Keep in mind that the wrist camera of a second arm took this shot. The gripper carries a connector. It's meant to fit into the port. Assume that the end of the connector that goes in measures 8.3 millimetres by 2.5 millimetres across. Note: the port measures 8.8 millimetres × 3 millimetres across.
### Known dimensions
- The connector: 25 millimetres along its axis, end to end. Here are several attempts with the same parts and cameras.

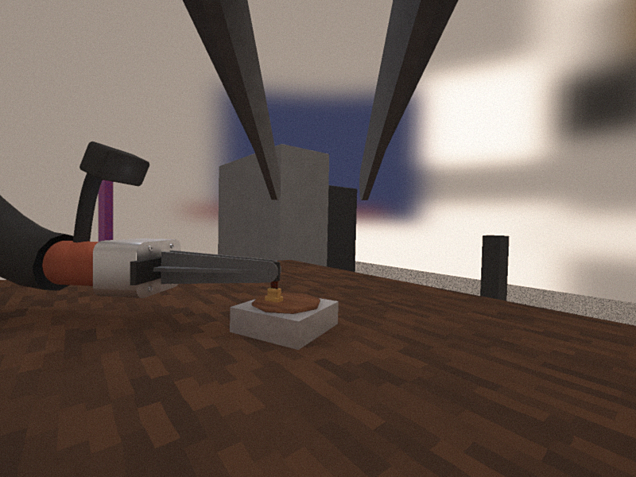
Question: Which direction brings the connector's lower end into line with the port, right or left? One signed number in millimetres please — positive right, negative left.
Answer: 0.0
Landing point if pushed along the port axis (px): [274, 288]
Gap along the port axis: 0.5 mm

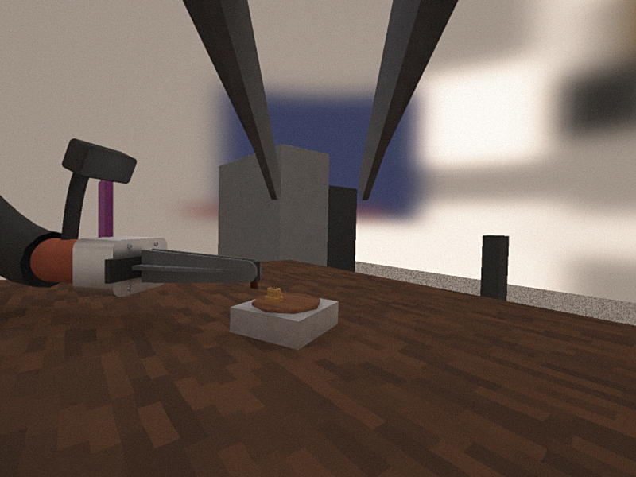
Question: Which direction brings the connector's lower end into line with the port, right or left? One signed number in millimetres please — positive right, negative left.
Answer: +18.4
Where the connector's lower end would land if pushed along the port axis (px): [254, 291]
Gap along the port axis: 2.6 mm

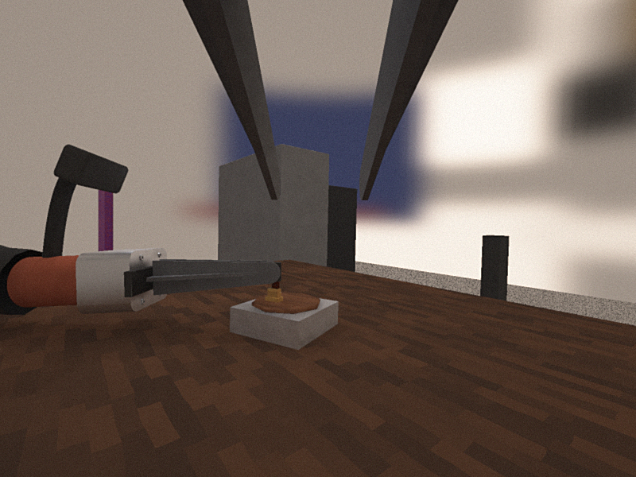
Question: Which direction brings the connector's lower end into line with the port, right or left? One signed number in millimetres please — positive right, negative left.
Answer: -1.4
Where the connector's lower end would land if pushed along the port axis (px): [275, 288]
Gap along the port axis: 0.2 mm

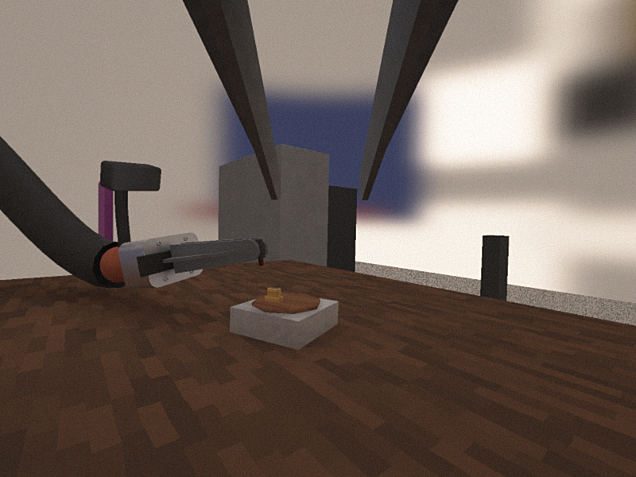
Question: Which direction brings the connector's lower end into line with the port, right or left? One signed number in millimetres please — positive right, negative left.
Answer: +12.0
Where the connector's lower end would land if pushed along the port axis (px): [261, 289]
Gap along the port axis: 22.4 mm

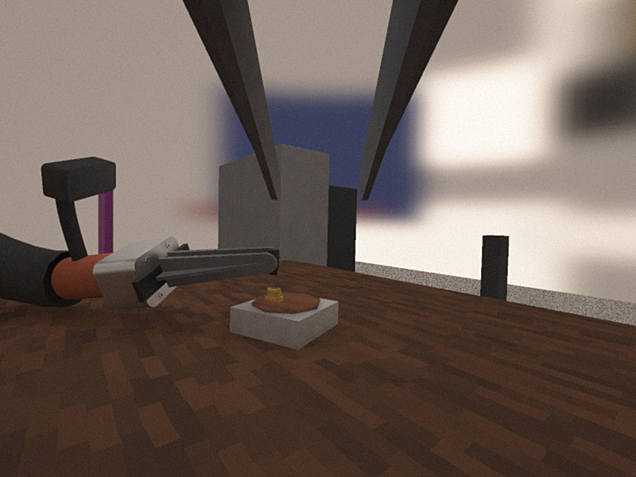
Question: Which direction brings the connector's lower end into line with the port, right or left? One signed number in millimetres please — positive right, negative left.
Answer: +1.1
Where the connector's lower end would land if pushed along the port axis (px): [273, 288]
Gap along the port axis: 12.6 mm

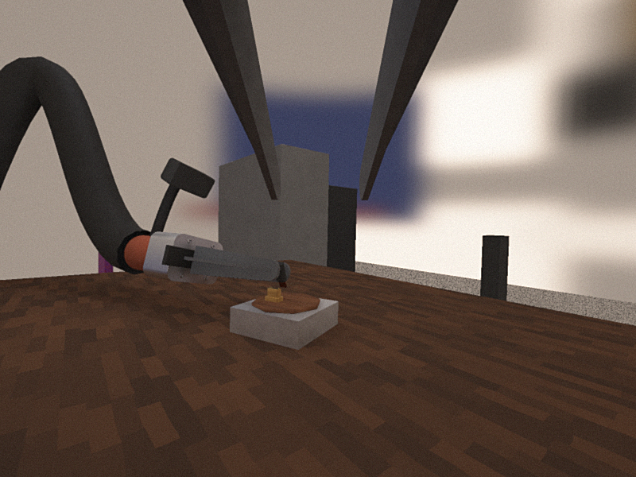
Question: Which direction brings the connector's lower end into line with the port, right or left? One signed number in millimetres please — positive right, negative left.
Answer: -8.7
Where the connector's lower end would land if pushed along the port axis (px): [283, 287]
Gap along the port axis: 0.5 mm

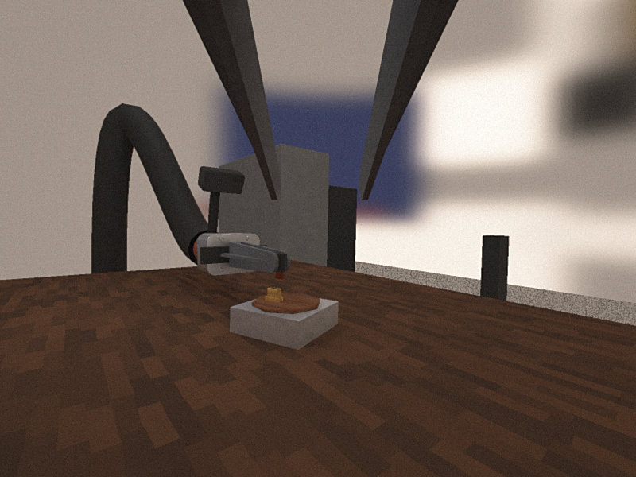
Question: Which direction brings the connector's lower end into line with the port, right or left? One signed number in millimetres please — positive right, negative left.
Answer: -4.5
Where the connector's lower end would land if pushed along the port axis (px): [279, 286]
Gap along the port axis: 7.8 mm

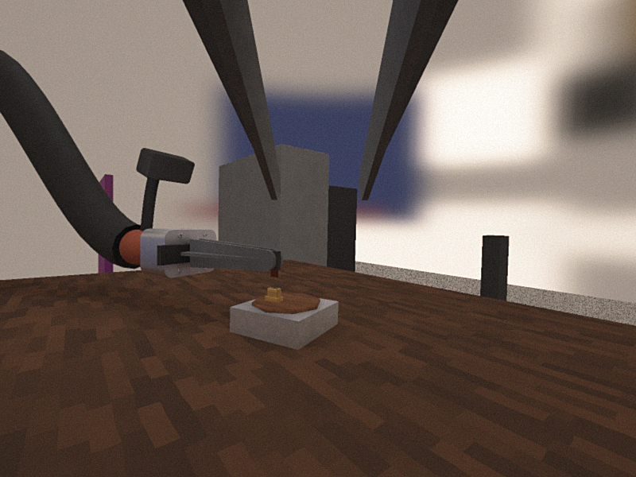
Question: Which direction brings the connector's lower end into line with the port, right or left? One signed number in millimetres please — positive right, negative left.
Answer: 0.0
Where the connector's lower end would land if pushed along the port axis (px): [274, 288]
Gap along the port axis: 10.9 mm
